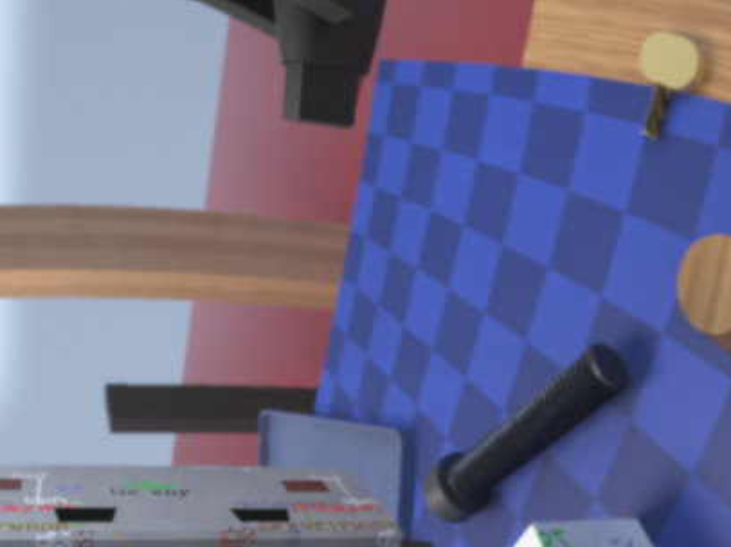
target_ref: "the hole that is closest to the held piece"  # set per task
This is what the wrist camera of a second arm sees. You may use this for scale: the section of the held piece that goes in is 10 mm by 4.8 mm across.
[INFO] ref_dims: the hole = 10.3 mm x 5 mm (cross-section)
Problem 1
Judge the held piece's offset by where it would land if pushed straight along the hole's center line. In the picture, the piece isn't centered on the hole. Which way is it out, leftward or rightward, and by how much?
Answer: Rightward, 1.8 mm
